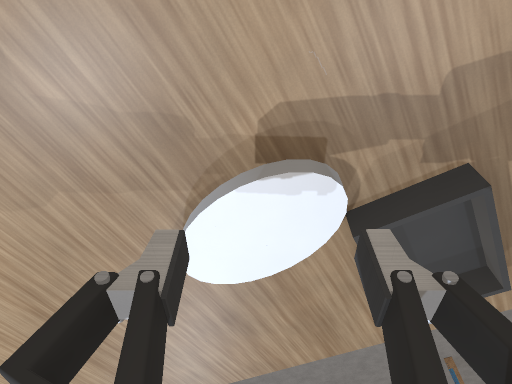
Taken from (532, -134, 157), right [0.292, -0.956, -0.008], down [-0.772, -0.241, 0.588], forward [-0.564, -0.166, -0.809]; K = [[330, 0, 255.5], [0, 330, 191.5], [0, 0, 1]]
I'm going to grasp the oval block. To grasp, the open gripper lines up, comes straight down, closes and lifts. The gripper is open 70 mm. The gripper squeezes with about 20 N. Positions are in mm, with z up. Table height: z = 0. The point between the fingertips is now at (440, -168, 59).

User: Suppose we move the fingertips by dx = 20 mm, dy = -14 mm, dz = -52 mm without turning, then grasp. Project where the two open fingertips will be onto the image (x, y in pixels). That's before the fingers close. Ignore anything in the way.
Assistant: (238, 151) and (375, 150)

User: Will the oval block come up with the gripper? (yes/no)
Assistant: no

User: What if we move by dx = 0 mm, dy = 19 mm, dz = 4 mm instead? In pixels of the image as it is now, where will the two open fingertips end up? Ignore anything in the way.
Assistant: (137, 240) and (315, 240)
